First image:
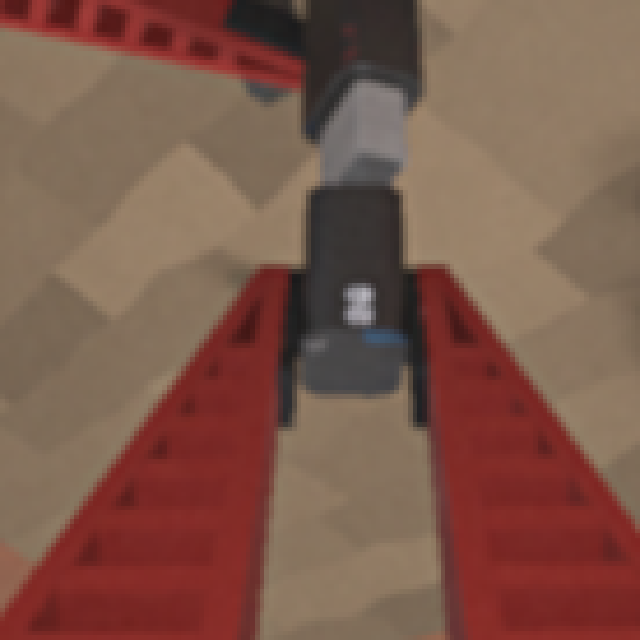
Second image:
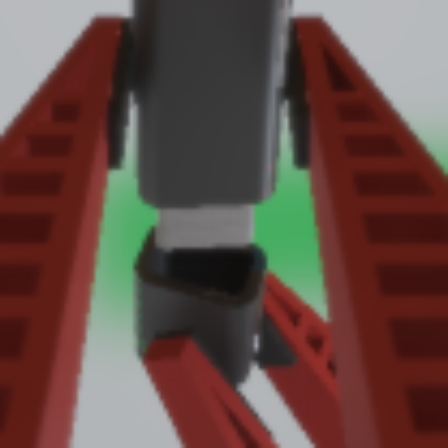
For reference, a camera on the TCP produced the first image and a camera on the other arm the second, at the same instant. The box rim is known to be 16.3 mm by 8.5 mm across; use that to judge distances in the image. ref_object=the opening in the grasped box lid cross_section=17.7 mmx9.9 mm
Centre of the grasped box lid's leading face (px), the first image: (353, 222)
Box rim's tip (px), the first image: (363, 182)
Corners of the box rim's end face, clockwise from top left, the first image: (359, 148), (410, 160), (366, 214), (318, 203)
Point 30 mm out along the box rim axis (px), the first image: (366, 359)
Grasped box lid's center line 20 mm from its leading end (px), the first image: (353, 342)
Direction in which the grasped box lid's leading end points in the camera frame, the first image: [-0.01, -0.83, 0.56]
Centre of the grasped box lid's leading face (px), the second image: (201, 261)
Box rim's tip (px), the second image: (204, 226)
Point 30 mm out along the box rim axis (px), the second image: (201, 331)
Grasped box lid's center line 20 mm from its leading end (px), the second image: (197, 331)
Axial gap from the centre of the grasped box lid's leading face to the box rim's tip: 7.3 mm
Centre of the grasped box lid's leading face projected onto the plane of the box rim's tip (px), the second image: (201, 234)
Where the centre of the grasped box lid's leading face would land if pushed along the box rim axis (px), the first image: (353, 182)
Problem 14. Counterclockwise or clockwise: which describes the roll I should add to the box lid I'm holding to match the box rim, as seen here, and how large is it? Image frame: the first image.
Clockwise, 22.2°.
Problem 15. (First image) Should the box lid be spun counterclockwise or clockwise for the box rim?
Clockwise
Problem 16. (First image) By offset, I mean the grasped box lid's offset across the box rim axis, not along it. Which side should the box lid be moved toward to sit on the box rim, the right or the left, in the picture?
right
